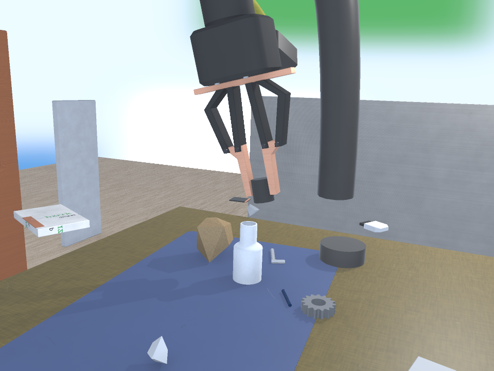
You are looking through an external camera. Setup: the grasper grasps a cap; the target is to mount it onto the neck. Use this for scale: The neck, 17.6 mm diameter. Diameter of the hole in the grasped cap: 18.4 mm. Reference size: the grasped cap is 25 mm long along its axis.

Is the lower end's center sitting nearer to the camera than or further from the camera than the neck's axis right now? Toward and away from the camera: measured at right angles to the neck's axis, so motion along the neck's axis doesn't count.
Further

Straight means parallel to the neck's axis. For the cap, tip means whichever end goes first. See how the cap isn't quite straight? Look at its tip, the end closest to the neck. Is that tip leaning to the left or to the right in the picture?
Right

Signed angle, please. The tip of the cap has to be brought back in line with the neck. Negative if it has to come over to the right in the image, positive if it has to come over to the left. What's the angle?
10°

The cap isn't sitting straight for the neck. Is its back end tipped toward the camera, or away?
Away

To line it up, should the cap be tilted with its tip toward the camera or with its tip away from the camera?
Tilt it 6° with its tip away from the camera.

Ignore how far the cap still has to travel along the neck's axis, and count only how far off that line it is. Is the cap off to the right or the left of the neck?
It's off to the right.

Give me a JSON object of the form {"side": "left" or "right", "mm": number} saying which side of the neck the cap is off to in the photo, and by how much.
{"side": "right", "mm": 15.4}

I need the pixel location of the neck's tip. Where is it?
(248, 223)

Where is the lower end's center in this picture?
(264, 201)

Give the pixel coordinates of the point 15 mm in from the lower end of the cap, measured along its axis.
(262, 187)

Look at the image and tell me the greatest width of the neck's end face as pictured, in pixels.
17

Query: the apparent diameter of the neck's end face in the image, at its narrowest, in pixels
5

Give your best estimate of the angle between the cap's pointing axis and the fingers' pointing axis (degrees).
5

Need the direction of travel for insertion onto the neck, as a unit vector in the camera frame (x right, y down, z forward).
[-0.03, 0.98, 0.22]

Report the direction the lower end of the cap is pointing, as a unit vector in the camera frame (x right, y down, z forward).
[0.15, 0.98, 0.11]

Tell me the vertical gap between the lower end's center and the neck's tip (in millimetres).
15.5

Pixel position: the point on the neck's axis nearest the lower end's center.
(249, 208)

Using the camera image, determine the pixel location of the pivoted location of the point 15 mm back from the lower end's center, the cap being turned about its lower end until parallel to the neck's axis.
(264, 187)

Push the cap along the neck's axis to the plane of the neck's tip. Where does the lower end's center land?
(263, 214)
